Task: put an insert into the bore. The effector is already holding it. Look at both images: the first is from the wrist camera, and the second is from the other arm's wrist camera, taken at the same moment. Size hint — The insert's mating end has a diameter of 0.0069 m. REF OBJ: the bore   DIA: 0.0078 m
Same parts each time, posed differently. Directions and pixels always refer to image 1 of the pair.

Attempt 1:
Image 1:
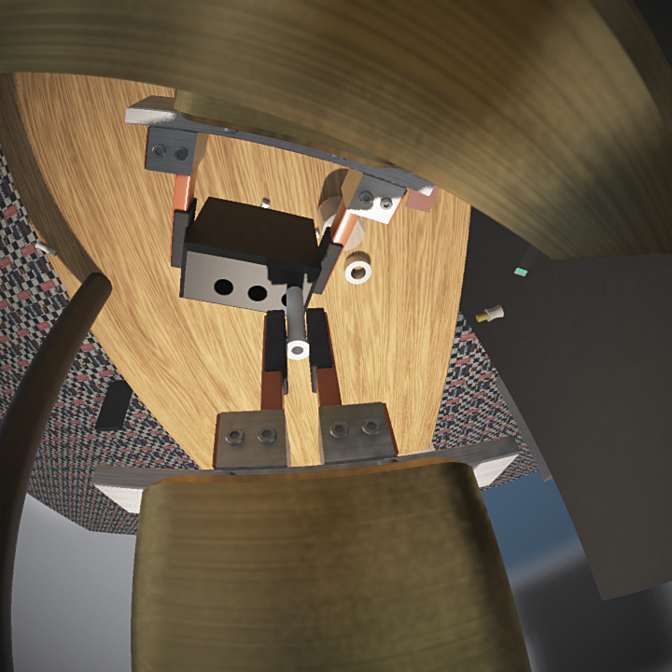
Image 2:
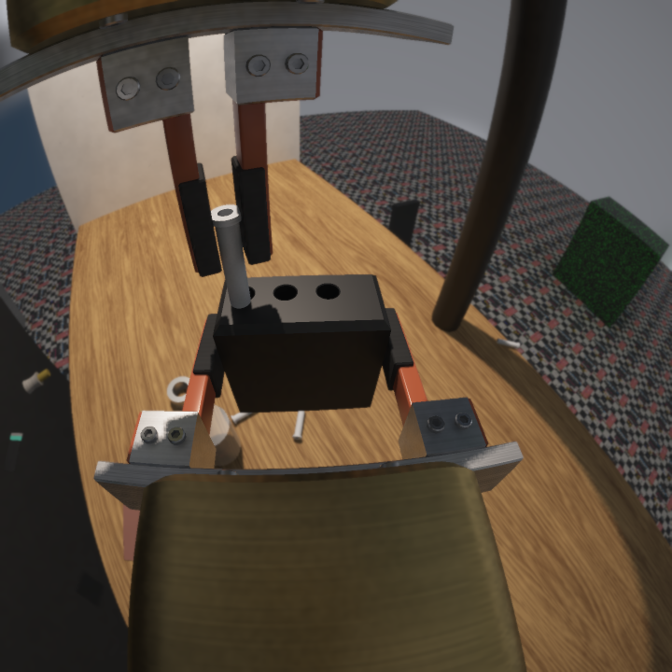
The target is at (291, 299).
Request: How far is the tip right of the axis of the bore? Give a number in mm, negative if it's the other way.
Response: 1.6
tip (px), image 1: (294, 293)

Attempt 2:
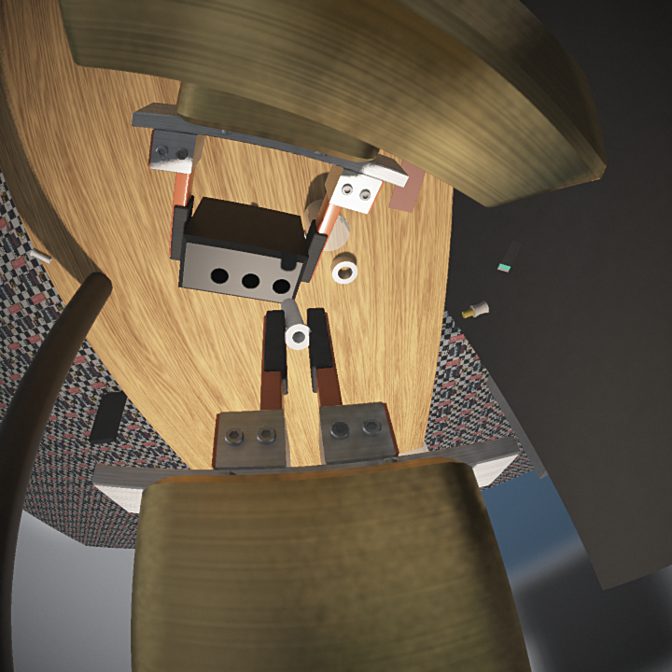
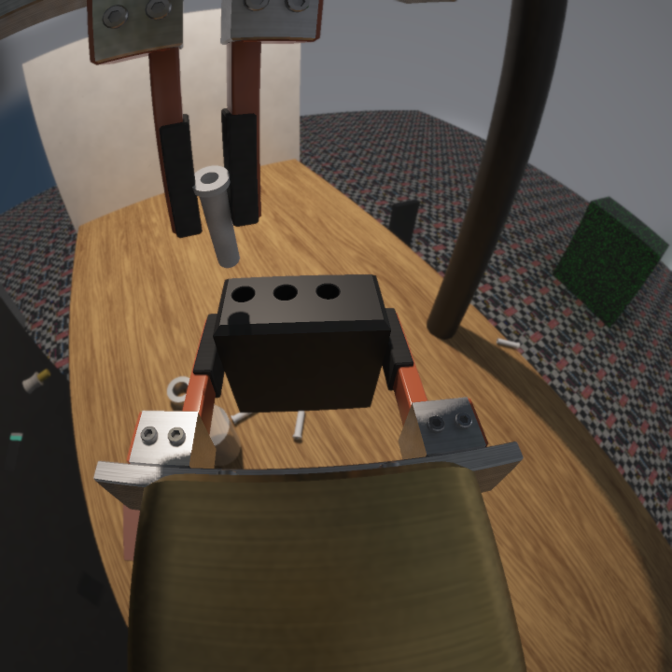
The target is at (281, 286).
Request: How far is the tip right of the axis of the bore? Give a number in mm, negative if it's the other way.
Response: 2.6
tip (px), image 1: (288, 306)

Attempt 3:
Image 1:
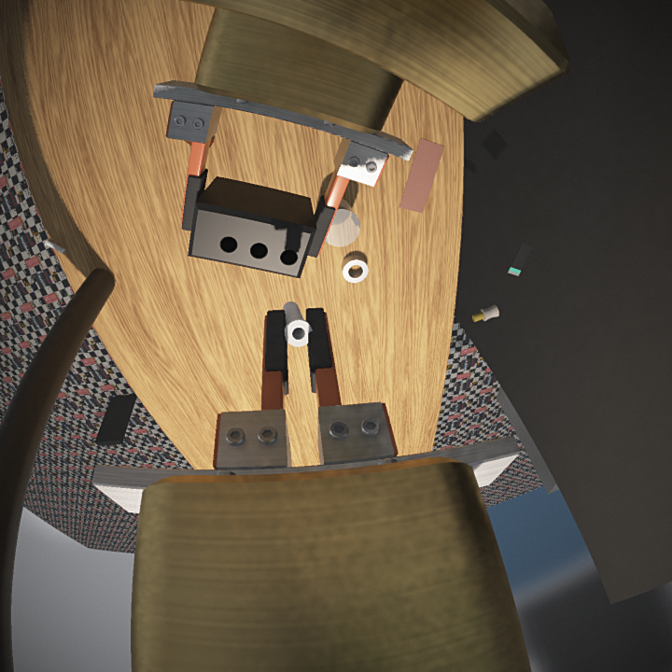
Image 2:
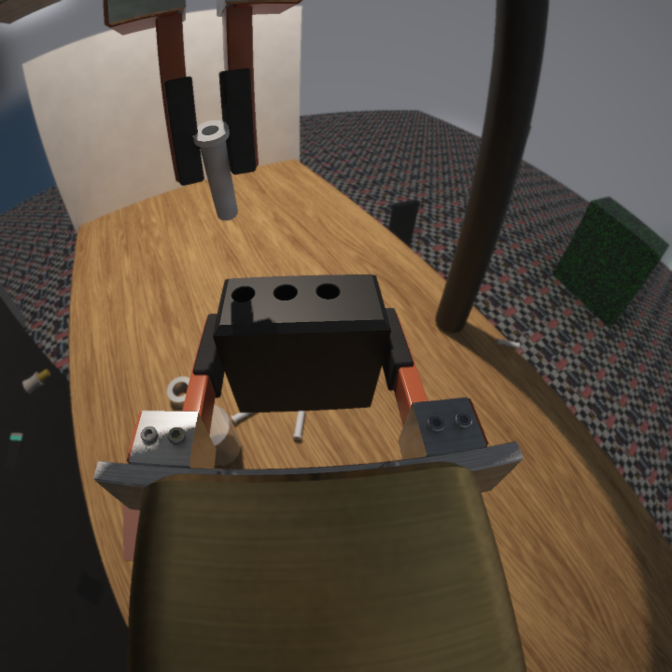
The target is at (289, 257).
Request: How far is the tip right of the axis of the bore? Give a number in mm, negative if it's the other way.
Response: 0.2
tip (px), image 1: (290, 309)

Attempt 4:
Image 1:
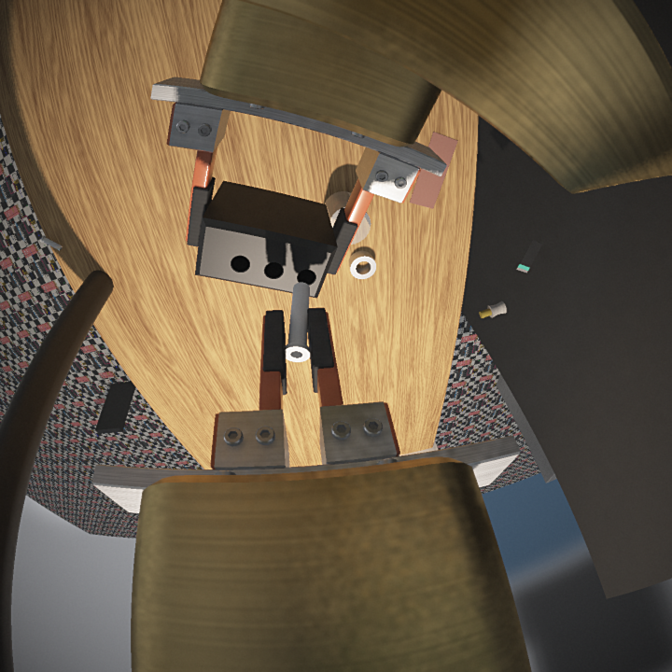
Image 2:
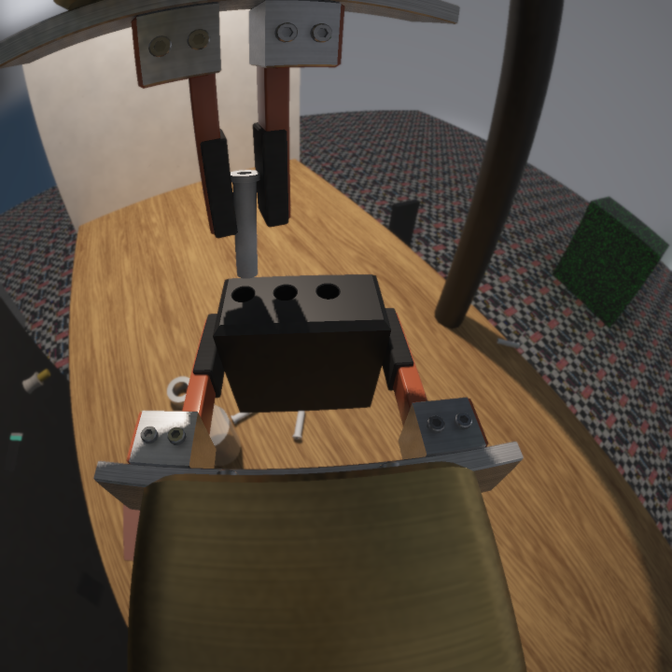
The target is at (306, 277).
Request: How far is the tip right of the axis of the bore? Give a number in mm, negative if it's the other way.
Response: -2.5
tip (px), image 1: (301, 288)

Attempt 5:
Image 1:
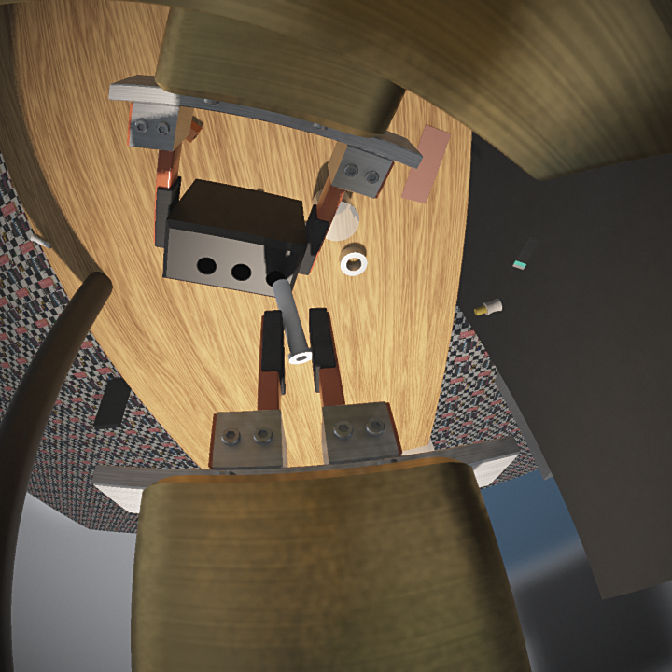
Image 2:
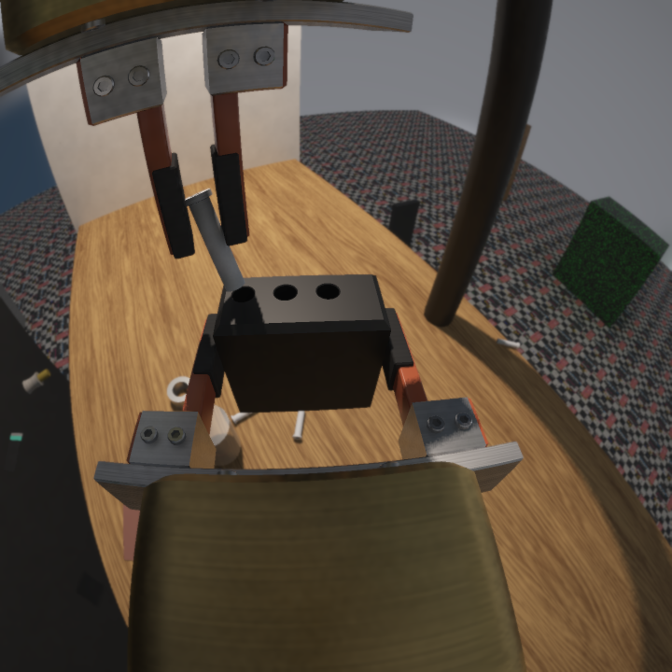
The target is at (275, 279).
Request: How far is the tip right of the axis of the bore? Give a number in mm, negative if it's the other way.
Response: 2.1
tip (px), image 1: (280, 284)

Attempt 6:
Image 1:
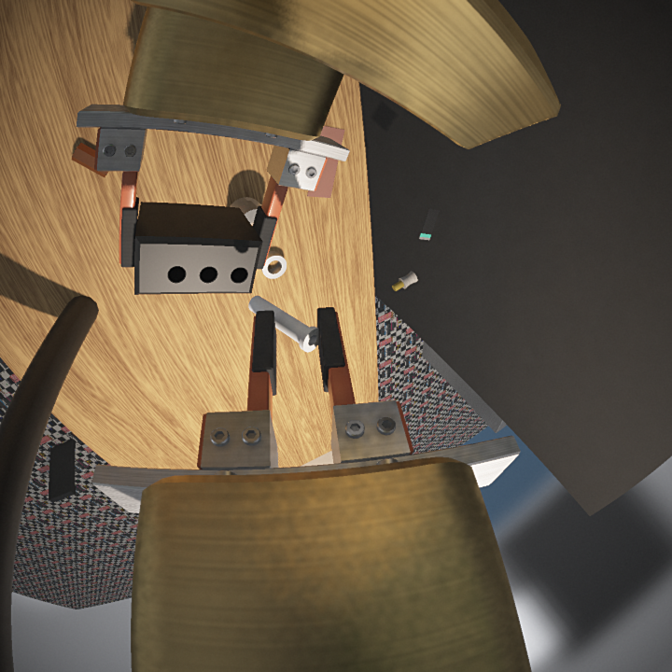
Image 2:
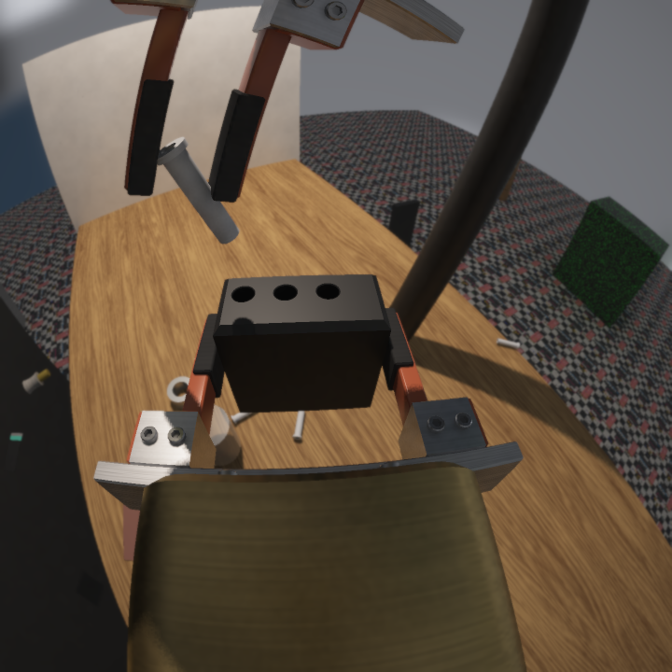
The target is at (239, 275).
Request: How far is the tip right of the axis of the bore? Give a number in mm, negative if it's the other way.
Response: 1.0
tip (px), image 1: (255, 303)
